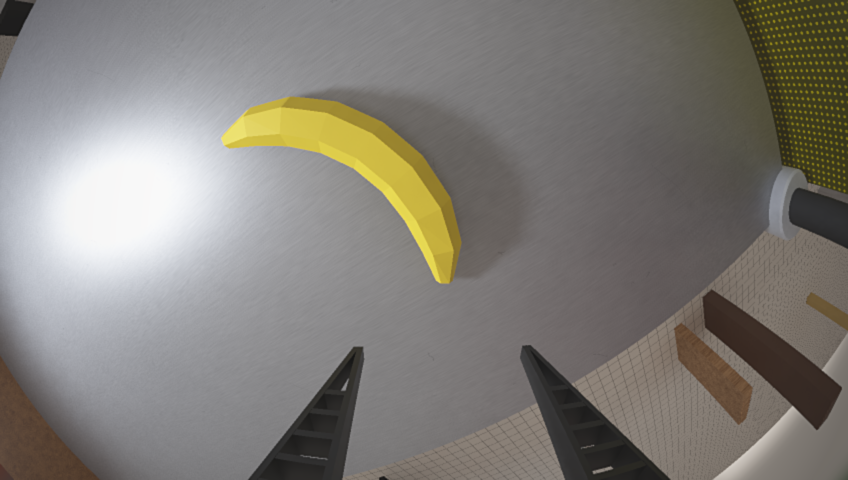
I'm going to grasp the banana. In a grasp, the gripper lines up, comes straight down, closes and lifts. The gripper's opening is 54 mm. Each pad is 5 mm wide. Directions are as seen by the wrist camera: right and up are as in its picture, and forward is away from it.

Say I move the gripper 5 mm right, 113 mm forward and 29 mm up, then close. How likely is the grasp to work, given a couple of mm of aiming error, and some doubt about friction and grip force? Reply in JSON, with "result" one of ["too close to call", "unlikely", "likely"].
{"result": "unlikely"}
